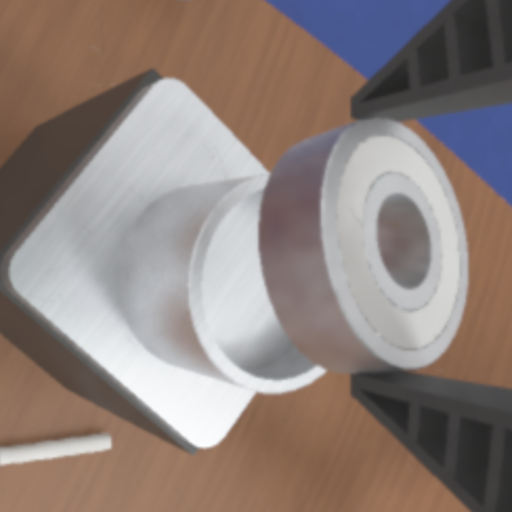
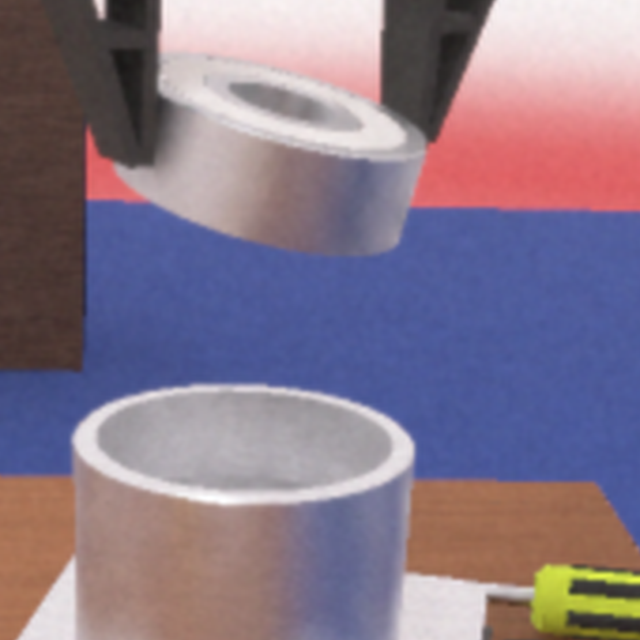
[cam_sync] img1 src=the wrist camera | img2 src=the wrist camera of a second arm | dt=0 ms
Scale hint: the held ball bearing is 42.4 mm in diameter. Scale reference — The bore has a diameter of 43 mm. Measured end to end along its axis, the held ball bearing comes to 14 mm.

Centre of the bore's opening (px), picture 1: (284, 283)
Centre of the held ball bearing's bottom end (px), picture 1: (342, 253)
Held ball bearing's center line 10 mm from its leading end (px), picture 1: (386, 244)
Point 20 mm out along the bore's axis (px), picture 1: (342, 288)
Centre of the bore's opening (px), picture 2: (244, 437)
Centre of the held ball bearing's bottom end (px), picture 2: (257, 197)
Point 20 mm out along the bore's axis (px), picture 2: (249, 302)
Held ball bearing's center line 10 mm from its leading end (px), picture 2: (275, 129)
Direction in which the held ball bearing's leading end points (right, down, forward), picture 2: [-0.25, 0.86, 0.45]
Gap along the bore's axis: 32.0 mm
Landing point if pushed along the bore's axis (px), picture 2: (248, 409)
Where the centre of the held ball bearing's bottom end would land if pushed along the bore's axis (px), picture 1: (246, 252)
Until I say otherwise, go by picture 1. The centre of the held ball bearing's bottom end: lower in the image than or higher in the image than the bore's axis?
Higher
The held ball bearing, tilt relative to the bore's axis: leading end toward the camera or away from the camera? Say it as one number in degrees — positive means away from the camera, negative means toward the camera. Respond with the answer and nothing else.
-10
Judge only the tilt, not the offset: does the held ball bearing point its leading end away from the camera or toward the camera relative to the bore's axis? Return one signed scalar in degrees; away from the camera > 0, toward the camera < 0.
-10
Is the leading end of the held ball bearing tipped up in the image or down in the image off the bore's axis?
Down
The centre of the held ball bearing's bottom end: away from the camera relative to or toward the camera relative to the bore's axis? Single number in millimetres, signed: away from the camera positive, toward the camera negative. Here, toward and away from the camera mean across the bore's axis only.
-10.8
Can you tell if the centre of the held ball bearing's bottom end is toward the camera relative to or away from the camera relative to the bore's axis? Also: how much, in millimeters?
10.8 mm toward
